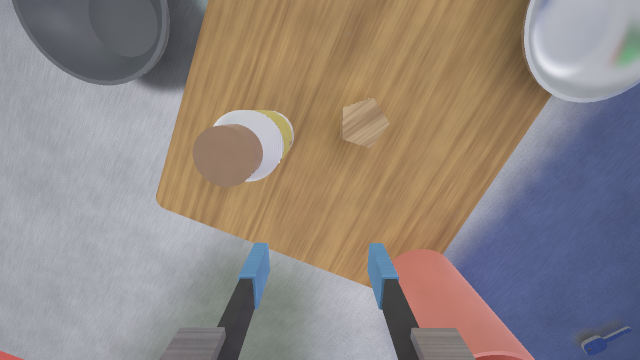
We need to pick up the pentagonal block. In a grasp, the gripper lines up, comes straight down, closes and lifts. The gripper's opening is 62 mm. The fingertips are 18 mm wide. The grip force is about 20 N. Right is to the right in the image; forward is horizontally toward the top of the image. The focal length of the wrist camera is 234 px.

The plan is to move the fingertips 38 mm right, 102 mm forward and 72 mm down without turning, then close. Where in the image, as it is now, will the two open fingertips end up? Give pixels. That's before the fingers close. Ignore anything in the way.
(327, 92) and (404, 93)

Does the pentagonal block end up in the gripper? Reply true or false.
false
